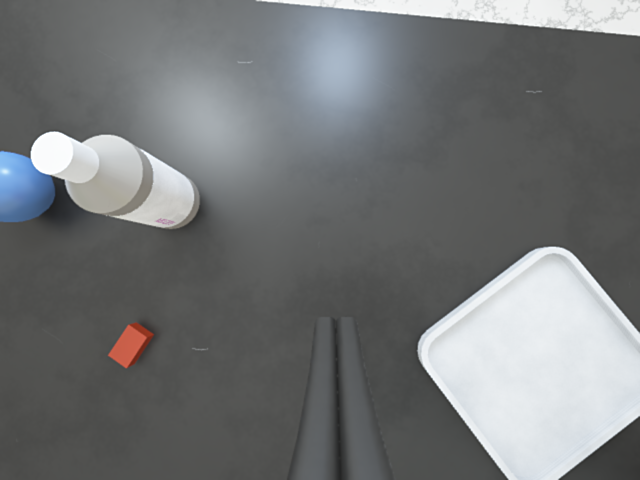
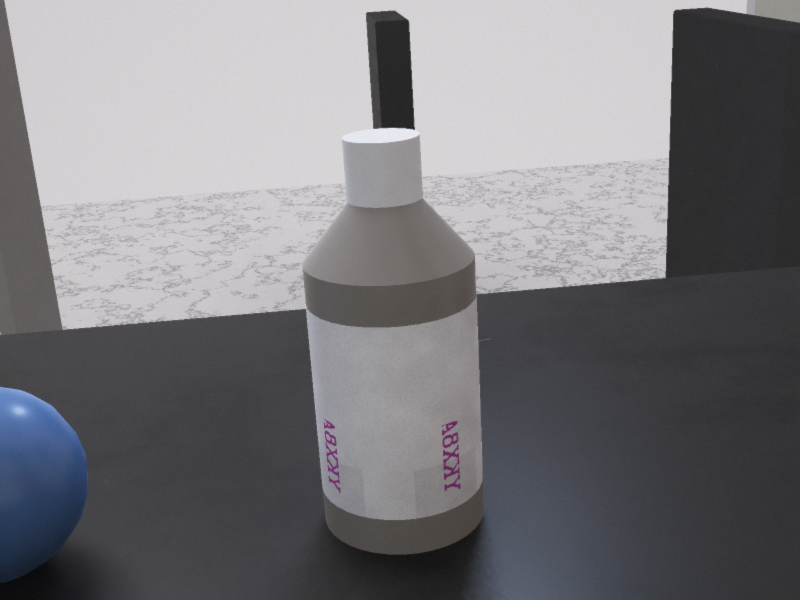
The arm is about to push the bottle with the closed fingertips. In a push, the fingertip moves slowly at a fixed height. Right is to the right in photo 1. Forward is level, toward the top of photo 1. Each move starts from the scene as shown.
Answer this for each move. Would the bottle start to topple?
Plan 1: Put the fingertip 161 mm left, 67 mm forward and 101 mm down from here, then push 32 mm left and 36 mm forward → Yes
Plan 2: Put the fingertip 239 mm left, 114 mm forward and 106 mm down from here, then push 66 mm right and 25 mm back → Yes
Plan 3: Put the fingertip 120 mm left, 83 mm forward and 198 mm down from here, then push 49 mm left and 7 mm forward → No
